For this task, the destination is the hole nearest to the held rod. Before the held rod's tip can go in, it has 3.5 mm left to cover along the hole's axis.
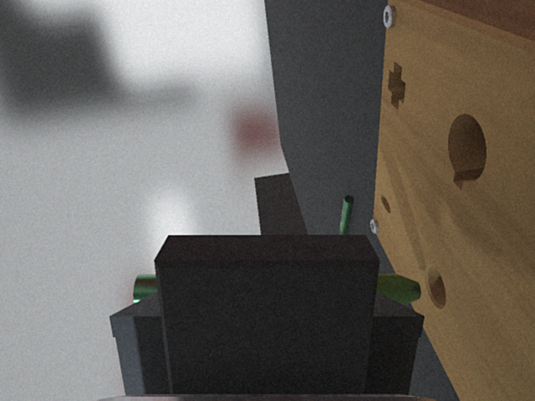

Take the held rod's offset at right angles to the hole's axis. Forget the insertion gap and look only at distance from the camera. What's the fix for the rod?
Move it toward the camera.

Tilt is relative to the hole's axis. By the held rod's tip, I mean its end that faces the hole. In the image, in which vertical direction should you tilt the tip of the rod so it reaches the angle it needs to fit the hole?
Up

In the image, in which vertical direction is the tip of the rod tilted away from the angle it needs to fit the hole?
Down

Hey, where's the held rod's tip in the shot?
(417, 290)

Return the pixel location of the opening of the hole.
(434, 286)

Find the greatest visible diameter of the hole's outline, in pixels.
41 px

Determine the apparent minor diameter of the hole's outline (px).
16 px

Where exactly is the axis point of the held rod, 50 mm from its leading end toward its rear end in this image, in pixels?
(239, 290)

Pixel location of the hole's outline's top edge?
(429, 266)

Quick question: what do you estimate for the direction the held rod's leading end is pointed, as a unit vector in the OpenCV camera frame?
[1.00, 0.00, 0.00]

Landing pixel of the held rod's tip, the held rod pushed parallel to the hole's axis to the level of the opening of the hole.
(429, 288)

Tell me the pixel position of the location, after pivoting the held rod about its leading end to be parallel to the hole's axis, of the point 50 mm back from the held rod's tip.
(241, 317)
